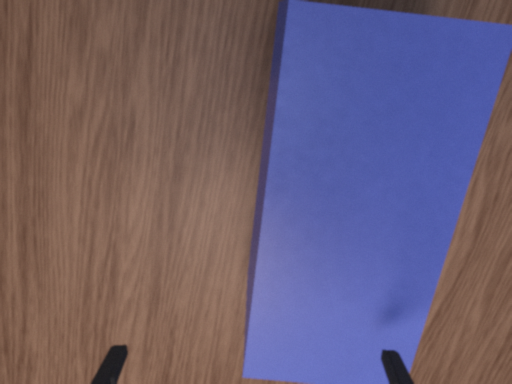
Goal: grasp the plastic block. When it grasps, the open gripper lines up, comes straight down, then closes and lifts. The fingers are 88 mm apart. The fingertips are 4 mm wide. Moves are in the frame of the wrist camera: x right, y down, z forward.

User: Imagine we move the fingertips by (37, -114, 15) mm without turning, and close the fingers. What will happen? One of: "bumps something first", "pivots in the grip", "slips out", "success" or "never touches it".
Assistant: pivots in the grip

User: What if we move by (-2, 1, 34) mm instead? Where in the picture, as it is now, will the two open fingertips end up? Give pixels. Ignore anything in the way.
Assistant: (145, 321) and (352, 325)

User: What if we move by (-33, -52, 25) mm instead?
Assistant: (65, 197) and (282, 201)
